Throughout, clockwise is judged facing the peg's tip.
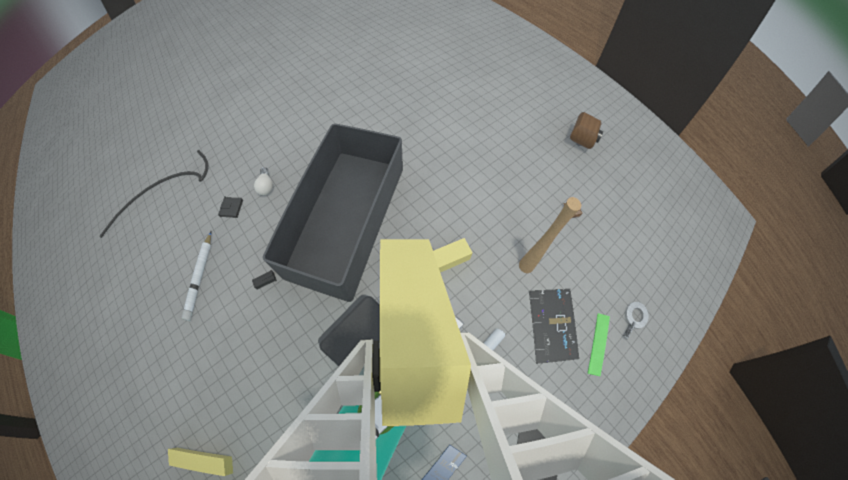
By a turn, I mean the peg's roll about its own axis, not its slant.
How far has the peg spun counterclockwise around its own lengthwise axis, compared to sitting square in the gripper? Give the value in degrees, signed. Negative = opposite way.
4

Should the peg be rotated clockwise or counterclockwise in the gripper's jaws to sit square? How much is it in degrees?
clockwise, 4°

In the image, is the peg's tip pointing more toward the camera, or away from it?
away
